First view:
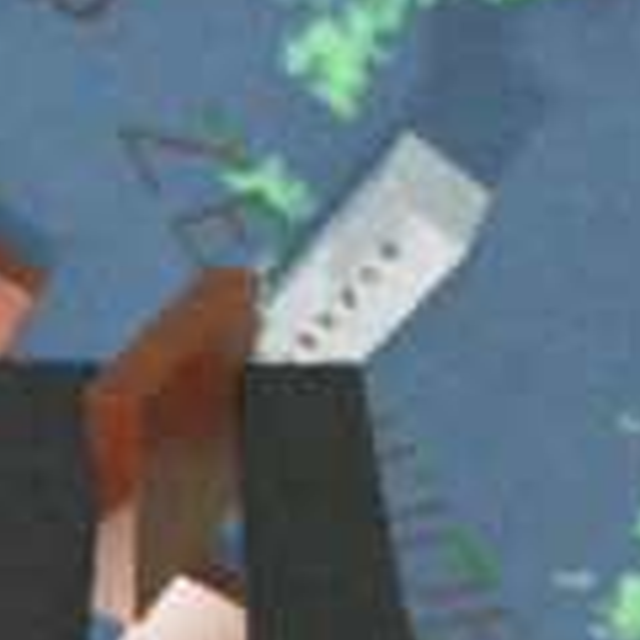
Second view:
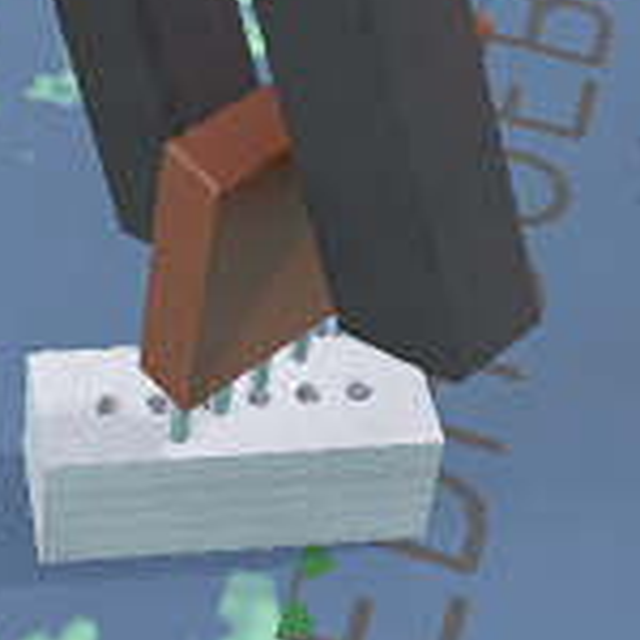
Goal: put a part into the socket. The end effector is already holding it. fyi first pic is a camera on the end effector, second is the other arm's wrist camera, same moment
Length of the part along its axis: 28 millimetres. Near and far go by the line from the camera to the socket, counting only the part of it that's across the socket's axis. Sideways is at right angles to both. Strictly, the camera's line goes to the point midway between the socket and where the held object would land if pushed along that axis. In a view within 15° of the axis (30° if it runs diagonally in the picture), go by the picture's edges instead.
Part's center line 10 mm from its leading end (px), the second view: (296, 273)

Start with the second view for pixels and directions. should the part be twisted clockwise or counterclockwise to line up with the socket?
clockwise
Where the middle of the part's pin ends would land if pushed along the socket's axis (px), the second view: (267, 443)
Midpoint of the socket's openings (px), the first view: (337, 310)

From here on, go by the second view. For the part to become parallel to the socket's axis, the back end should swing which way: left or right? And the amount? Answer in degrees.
Left, 1 deg
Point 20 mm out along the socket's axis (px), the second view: (259, 190)
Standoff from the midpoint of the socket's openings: 7.8 mm

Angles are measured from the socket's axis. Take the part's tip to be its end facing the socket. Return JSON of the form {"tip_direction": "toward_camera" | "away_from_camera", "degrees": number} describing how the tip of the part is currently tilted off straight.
{"tip_direction": "away_from_camera", "degrees": 5}

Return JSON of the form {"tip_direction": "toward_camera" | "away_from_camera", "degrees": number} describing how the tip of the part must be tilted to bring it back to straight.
{"tip_direction": "toward_camera", "degrees": 5}
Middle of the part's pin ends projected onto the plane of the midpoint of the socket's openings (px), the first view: (292, 293)
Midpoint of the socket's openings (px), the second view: (232, 396)
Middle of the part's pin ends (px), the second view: (278, 367)
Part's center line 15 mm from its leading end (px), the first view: (188, 427)

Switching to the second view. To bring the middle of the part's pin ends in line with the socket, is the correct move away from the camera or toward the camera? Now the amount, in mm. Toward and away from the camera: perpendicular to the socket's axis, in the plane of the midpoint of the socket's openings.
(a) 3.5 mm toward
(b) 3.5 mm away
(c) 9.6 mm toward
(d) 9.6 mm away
b

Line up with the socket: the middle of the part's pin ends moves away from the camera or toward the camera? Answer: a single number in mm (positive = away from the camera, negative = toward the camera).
3.5
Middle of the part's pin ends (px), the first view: (264, 339)
